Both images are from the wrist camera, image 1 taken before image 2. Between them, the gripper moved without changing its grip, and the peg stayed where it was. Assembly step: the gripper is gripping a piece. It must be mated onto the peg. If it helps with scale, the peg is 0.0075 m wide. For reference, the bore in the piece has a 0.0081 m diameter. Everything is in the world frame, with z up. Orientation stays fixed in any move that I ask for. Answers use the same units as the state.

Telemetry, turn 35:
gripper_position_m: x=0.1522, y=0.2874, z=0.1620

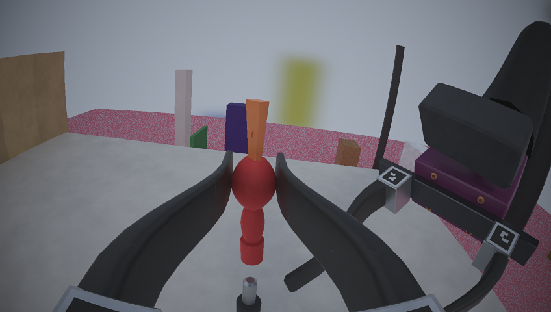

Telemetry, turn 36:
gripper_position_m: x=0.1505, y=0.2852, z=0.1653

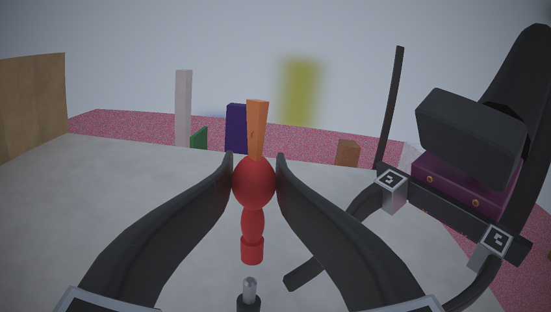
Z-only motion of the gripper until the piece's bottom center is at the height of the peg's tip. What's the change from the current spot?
x=0.0000, y=0.0000, z=-0.0113
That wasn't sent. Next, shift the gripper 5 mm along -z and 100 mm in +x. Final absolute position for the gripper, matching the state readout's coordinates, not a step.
x=0.2505, y=0.2852, z=0.1603
